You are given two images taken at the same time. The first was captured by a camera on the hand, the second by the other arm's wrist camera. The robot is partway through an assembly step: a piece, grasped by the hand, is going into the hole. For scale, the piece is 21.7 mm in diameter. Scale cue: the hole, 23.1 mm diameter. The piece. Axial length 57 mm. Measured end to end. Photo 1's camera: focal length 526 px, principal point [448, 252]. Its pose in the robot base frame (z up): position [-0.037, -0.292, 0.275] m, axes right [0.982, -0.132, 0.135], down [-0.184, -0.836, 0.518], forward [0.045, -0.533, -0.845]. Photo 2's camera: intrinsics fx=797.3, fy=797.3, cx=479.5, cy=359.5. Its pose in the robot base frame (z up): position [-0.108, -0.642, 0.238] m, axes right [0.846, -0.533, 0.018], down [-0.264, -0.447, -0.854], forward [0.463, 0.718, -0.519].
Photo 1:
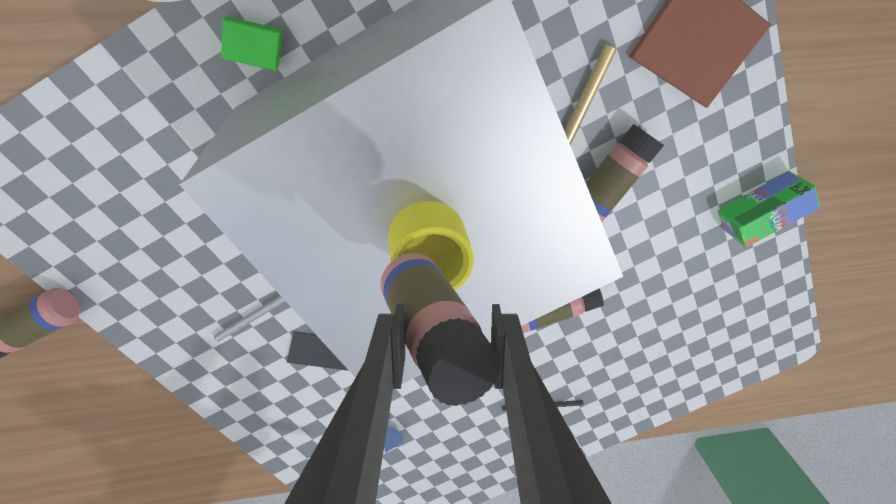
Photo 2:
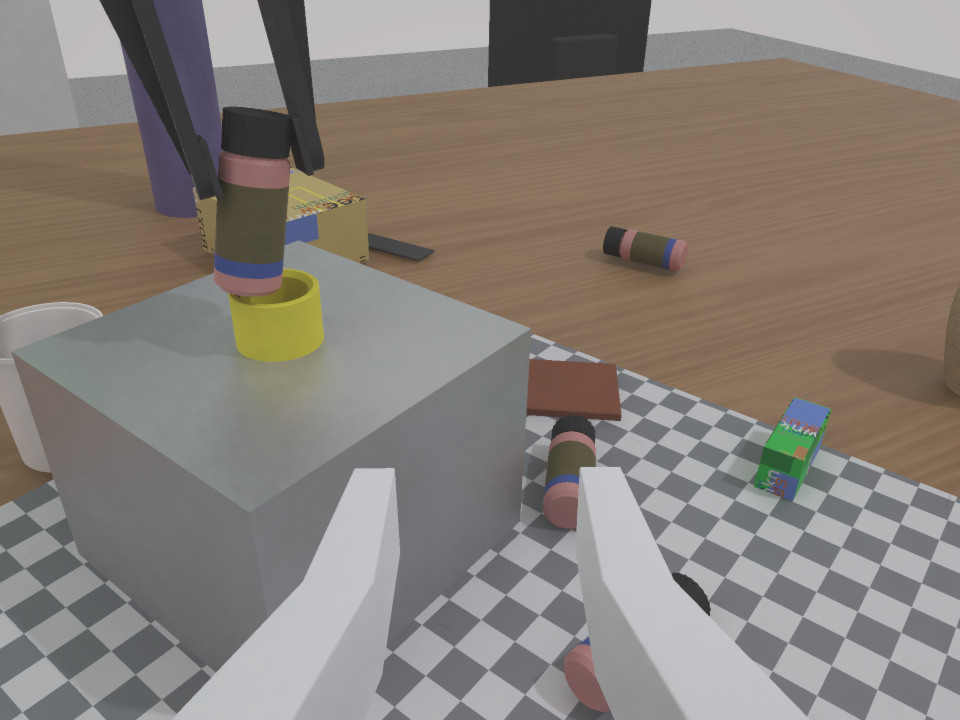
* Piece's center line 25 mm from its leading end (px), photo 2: [251, 214]
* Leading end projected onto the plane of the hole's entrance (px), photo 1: [408, 274]
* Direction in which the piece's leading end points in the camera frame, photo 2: [-0.16, 0.92, 0.36]
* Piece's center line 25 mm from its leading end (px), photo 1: [429, 314]
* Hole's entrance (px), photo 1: [432, 264]
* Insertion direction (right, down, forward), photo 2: [-0.02, 0.85, 0.52]
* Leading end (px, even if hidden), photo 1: [408, 278]
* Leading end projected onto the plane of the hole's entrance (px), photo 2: [248, 295]
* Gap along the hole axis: 2.7 mm
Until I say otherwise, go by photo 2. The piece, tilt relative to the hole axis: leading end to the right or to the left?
Left
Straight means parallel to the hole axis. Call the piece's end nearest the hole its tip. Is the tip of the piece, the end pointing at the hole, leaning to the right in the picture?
No
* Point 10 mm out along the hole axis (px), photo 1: [436, 279]
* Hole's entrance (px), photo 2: [273, 286]
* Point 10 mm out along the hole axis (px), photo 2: [270, 259]
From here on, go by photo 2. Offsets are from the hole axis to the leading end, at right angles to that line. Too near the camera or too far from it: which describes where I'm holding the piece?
Too near the camera.
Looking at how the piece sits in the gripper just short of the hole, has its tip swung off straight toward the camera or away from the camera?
Its tip has swung 7° toward the camera.
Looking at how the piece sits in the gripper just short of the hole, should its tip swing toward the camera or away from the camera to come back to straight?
Its tip should swing 7° away from the camera.
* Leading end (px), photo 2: [247, 287]
